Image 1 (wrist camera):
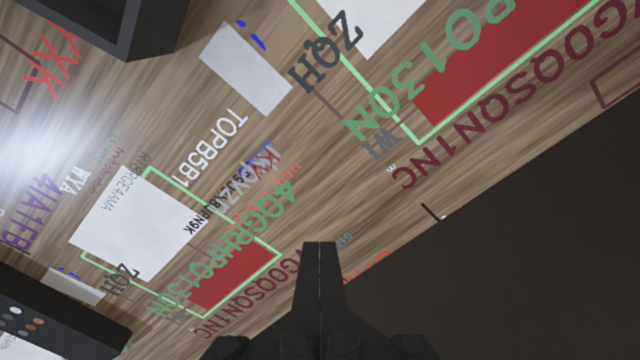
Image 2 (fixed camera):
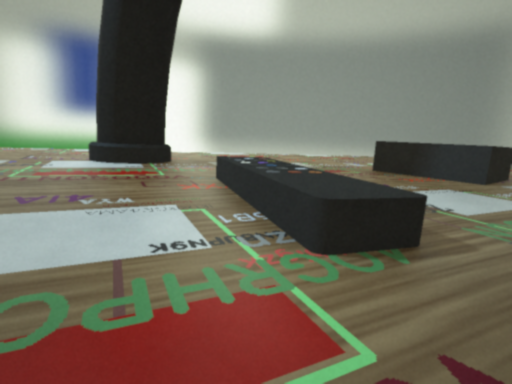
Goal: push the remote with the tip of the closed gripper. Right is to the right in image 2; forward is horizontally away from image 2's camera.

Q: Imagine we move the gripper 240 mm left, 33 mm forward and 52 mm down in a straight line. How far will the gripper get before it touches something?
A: All the way
